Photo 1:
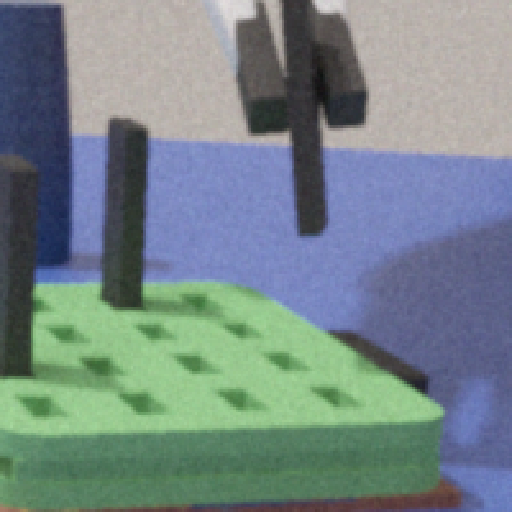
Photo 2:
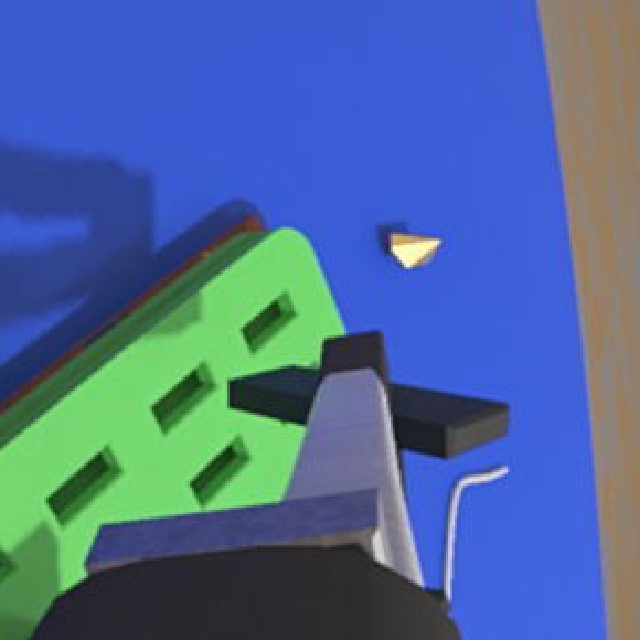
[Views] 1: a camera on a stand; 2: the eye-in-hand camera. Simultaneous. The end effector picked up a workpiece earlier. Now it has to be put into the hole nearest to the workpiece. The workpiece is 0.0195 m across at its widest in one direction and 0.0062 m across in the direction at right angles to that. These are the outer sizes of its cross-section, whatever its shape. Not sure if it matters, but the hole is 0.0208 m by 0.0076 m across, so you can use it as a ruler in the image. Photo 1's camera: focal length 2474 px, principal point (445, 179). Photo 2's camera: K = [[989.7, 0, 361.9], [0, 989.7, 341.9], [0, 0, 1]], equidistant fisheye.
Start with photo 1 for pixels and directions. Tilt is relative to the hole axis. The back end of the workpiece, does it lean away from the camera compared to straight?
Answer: Yes
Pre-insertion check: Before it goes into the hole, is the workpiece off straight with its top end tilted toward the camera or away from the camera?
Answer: Its top end is tilted 3.5° away from the camera.
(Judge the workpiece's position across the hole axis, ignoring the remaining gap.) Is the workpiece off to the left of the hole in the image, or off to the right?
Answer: It's off to the right.
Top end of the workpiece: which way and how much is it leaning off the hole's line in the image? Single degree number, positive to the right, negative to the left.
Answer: -7.2°
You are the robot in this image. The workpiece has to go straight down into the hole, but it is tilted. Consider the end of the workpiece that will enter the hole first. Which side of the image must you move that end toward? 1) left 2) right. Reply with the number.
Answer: 1
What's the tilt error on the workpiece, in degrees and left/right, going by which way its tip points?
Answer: 7.2° right
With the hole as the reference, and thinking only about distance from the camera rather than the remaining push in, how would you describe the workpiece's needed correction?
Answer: Closer to the camera
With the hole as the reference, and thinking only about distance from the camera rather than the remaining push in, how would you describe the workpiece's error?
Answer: Further from the camera than the target
